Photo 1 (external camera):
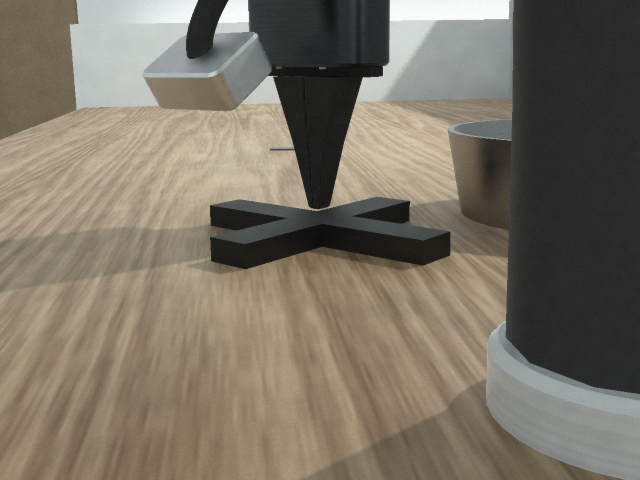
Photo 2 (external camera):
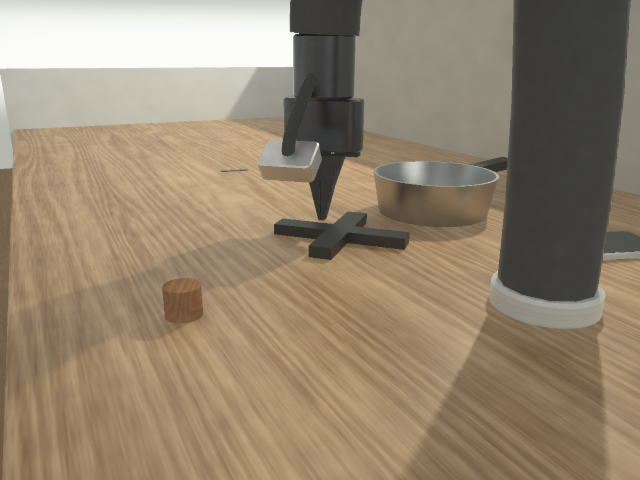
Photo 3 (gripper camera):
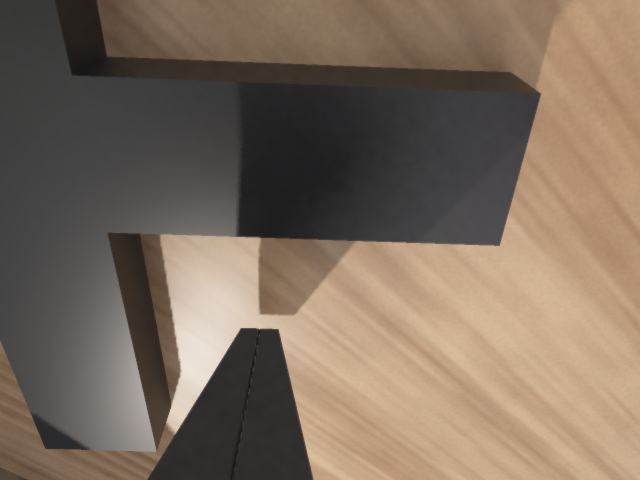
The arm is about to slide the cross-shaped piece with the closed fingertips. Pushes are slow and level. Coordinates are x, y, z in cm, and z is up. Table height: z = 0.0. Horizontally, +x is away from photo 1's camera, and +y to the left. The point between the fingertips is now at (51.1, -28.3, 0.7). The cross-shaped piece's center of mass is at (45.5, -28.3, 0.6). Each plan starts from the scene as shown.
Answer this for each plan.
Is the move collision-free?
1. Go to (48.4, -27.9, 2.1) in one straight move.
Yes
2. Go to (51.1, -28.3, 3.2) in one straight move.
Yes
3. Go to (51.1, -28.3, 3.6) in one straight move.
Yes
